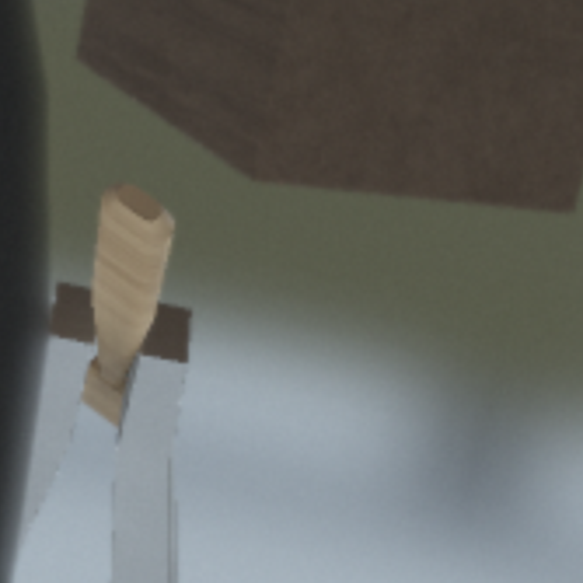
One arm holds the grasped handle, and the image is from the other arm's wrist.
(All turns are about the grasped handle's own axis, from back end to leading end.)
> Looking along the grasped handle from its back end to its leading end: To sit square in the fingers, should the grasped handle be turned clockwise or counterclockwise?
clockwise
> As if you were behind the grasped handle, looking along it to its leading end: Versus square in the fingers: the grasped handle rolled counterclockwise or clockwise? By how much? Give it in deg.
counterclockwise, 27°
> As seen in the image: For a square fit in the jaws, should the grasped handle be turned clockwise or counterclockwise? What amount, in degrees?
counterclockwise, 27°
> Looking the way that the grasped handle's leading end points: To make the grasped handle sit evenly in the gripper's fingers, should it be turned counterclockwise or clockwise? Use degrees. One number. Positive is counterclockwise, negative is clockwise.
-27
